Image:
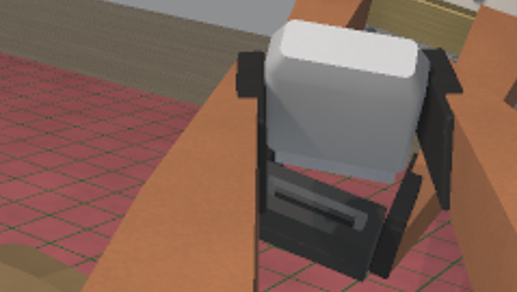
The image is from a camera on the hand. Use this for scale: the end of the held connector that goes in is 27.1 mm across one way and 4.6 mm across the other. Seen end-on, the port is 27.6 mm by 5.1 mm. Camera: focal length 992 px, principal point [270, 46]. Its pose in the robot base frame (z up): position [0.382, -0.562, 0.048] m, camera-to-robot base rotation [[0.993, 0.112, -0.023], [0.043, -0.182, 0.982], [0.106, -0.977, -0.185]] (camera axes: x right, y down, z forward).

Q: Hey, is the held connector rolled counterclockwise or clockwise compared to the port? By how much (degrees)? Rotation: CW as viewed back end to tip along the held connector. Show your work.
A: Across its tip, its midline runs from [276, 153] to [394, 175]
Matched to the port, that would run from [280, 142] to [391, 186]
So it's rolled about 12° counterclockwise
Final answer: Counterclockwise, 12°

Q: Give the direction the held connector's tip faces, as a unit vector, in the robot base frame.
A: [0.05, 0.75, -0.66]

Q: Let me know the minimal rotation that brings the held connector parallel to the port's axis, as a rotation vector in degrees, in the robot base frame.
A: [-2, 0, 0]

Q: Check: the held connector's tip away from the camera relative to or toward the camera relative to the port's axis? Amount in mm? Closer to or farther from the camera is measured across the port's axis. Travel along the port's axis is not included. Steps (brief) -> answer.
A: Tip at [335, 164], port at [314, 202]
Gap along the axis ≈ 29.2 mm
Pushed straight in, it lands at [329, 216]
Its miss has a component of 12.0 px toward the camera
Scale that way ≈ 3.66 px/mm
Offset = 12.0 / 3.66 = 3.3 mm
Final answer: Toward, 3.3 mm

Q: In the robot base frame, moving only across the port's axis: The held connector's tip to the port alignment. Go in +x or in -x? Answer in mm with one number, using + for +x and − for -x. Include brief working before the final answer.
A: Move right ≈ -4.0 mm, along [1.00, -0.04, 0.01]
Move away from the camera ≈ 3.3 mm, along [0.02, 0.69, 0.72]
x: -4.0 × 1.0 + 3.3 × 0.02 = -3.9 mm
Final answer: -3.9

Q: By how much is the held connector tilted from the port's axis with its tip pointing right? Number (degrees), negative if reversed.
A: 0

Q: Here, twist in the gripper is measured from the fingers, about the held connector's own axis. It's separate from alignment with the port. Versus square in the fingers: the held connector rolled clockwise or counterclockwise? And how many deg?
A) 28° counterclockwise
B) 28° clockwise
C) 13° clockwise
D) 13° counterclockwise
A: C

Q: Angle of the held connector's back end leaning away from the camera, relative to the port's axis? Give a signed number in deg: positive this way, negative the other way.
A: -2

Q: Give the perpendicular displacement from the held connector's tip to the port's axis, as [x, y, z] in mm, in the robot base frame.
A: [-3.9, 2.4, 2.3]

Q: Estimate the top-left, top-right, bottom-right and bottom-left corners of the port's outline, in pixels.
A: [268, 174], [369, 214], [361, 231], [260, 191]

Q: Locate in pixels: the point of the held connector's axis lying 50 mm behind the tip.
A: [348, 53]

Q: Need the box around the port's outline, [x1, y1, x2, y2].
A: [260, 174, 369, 231]

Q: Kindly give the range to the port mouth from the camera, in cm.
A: 25.5 cm

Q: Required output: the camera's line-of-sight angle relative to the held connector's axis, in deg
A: 24°

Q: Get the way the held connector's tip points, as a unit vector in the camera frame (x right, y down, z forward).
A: [0.01, 0.51, 0.86]

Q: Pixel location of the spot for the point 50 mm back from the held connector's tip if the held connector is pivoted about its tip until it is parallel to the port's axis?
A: [350, 43]
